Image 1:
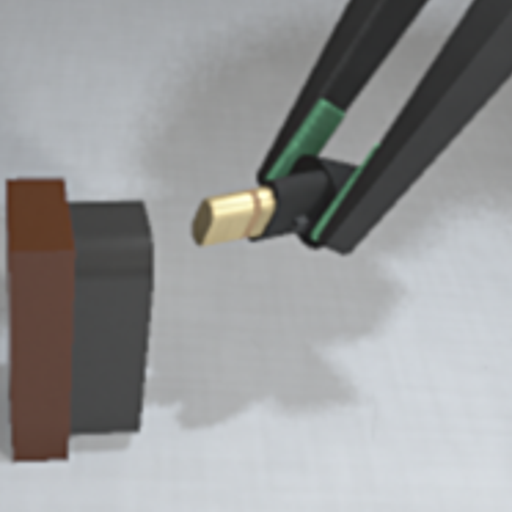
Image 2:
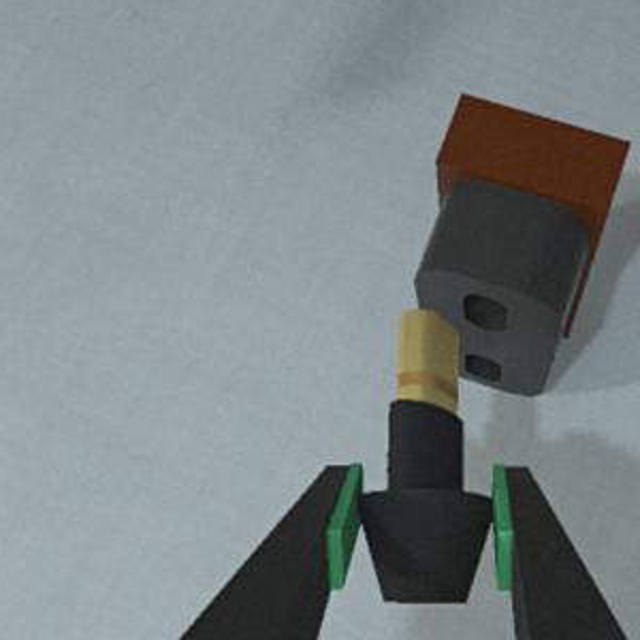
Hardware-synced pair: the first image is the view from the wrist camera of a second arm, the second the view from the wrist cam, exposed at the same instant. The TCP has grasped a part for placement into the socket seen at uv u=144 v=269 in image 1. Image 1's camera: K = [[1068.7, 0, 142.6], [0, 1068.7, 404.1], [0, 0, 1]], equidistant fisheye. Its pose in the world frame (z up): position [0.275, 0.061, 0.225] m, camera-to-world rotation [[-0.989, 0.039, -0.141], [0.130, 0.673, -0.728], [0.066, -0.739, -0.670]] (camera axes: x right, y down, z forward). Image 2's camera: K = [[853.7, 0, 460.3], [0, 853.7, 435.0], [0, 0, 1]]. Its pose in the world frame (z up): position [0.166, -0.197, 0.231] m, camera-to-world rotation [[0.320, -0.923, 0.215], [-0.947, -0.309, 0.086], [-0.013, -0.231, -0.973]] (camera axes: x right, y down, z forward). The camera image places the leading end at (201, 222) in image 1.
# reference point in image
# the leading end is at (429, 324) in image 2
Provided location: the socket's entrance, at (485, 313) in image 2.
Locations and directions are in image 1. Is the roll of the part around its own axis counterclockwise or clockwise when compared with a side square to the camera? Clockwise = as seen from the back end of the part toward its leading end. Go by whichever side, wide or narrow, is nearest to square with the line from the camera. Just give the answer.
clockwise
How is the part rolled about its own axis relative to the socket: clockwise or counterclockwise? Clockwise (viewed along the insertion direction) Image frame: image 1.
counterclockwise
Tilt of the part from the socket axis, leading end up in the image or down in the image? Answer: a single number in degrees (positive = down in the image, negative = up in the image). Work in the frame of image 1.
+10
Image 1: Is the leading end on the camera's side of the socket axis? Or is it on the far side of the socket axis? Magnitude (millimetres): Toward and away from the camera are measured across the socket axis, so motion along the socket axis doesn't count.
17 mm to the camera's side
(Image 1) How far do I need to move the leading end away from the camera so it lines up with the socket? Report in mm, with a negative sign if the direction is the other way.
+17
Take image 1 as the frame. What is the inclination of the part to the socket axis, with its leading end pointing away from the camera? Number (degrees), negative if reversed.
-15
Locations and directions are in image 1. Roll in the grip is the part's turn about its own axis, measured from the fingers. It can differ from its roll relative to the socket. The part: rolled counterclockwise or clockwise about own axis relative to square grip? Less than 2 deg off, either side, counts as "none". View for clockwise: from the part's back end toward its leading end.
counterclockwise
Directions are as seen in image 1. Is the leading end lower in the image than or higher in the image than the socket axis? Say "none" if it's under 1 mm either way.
higher
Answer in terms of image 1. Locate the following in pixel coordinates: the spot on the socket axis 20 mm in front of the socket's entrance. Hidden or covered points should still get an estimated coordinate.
(214, 268)
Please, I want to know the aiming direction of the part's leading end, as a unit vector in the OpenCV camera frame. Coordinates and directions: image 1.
[-0.90, 0.24, -0.37]
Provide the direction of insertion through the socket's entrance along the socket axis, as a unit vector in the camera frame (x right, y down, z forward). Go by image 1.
[-0.99, 0.04, -0.14]
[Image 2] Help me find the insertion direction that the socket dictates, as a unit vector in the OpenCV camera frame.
[0.32, -0.92, 0.21]
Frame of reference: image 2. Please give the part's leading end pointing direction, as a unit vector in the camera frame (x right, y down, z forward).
[0.01, -0.97, 0.23]
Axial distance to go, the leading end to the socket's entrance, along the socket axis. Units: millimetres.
13 mm
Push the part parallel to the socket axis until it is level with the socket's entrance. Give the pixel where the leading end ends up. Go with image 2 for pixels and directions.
(451, 265)
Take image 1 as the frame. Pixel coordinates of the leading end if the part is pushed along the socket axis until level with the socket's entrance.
(153, 223)
